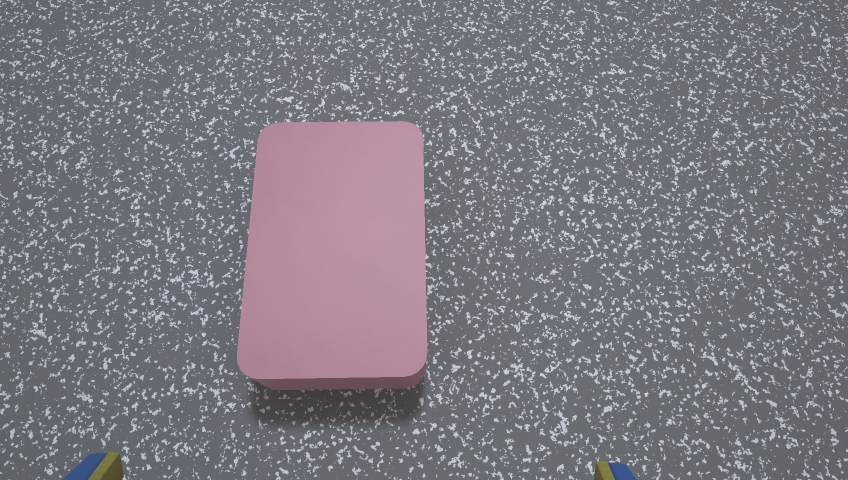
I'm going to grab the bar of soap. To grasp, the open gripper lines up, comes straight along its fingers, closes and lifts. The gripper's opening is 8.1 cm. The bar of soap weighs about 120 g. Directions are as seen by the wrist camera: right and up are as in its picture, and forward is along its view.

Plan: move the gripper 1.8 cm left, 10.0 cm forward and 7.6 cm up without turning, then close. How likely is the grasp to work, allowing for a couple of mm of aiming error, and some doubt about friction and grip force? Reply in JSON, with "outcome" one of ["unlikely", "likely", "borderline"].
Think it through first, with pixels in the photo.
Open fingertips: (218, 129) and (457, 134)
Their height above the table: 3.9 cm
Way in: clear.
Between the pads: nothing. They close 1.4 cm short of it.
Answer: {"outcome": "unlikely"}
